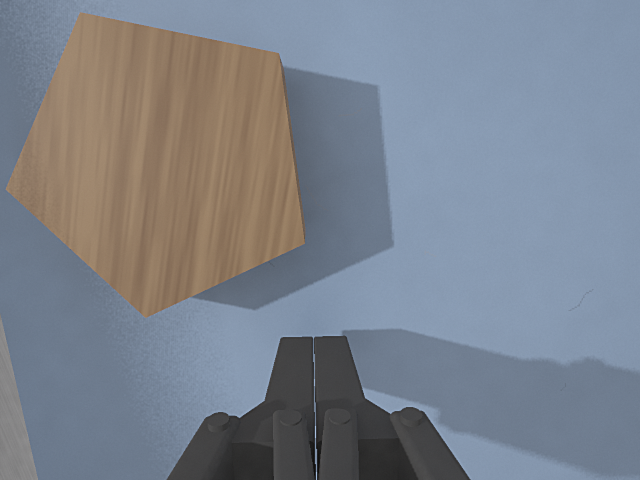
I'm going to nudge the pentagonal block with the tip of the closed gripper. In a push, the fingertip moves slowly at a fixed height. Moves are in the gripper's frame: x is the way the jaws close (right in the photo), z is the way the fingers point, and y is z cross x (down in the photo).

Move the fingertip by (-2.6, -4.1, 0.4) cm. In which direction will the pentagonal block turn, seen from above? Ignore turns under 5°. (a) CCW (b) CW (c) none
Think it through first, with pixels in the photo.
The push goes from (314, 364) to (218, 231).
In the photo, it goes mostly up.
The center of mass is at (176, 167).
The push's line passes through the center of mass.
Pushing up, through the center of mass, slides it with almost no turn.
Answer: c
